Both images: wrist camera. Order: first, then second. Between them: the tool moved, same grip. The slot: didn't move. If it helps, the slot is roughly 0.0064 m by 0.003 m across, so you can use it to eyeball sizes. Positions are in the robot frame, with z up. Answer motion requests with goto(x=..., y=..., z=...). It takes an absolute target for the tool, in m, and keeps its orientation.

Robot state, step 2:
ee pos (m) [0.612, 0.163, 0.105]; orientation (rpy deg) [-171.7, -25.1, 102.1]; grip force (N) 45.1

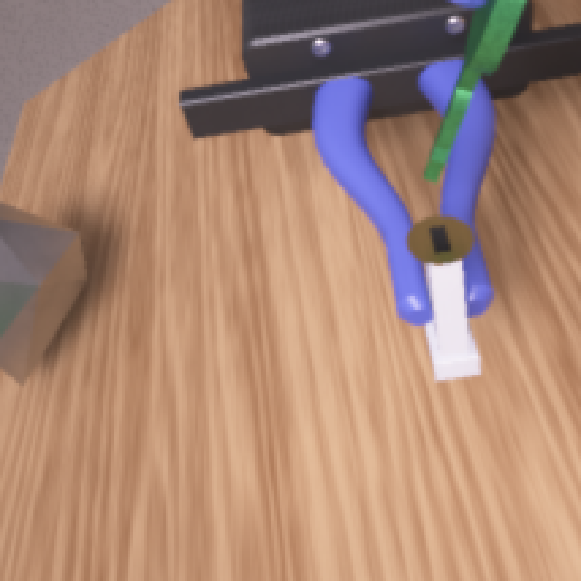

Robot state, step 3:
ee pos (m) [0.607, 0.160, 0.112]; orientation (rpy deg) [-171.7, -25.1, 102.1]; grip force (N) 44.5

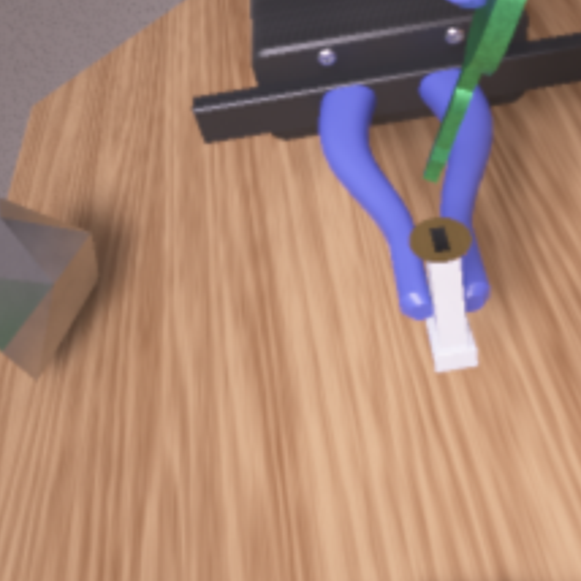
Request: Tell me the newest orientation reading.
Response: [-171.7, -25.1, 102.1]
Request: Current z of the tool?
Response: 0.112 m
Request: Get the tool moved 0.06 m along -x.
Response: goto(x=0.547, y=0.160, z=0.112)
